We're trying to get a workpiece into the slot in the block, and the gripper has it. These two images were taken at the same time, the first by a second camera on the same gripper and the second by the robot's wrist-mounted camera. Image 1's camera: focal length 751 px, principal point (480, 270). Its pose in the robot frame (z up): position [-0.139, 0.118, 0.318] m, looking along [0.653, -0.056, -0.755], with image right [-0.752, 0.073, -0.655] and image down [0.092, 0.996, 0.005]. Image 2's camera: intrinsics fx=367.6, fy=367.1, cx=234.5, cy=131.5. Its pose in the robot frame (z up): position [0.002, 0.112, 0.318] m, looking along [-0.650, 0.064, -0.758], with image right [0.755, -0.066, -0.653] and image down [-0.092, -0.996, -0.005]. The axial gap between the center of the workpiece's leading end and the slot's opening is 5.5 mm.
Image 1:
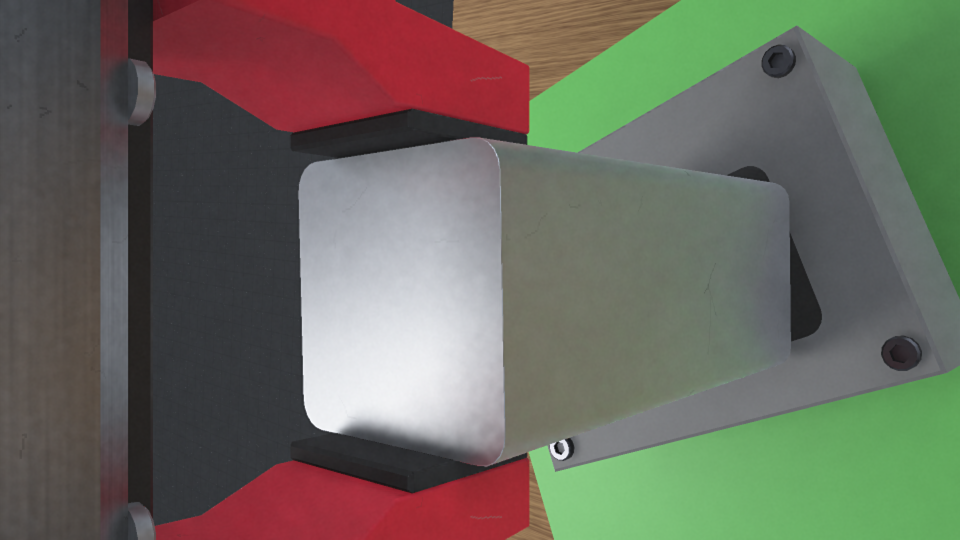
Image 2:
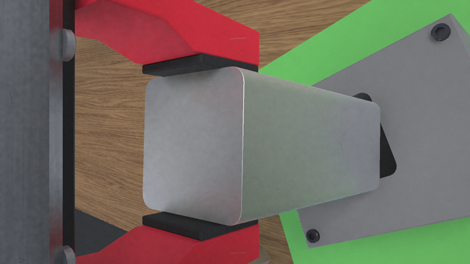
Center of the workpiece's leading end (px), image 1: (701, 274)
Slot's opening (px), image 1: (711, 274)
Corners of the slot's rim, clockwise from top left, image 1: (614, 229), (760, 158), (829, 329), (666, 380)
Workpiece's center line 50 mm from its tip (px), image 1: (567, 285)
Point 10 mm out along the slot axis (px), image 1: (691, 275)
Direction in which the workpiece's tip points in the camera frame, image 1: [0.66, -0.03, 0.75]
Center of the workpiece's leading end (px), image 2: (337, 145)
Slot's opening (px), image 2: (343, 144)
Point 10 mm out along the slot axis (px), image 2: (333, 145)
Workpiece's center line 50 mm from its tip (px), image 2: (272, 144)
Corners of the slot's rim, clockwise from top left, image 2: (296, 121), (367, 89), (400, 172), (321, 195)
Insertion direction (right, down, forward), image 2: [0.65, 0.01, 0.76]
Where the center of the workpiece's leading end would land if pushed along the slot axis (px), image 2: (342, 145)
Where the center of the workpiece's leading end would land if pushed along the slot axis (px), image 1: (712, 274)

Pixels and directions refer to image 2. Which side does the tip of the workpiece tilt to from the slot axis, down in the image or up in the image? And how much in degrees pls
Down, 1°

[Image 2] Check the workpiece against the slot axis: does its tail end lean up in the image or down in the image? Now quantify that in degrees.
Up, 1°

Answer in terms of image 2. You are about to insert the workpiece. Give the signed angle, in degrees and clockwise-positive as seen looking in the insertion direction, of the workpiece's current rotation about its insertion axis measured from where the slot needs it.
+21°

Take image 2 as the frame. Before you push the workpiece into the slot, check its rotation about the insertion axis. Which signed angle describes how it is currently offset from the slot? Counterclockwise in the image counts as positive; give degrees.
-21°

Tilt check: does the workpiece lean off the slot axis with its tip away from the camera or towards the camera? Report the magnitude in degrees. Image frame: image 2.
Away, 1°

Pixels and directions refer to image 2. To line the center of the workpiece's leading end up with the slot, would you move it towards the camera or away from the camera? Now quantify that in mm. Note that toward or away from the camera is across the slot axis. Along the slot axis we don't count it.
Towards, 0.3 mm

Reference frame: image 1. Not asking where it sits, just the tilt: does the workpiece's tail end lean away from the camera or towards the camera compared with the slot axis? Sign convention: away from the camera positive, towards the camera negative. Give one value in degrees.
0
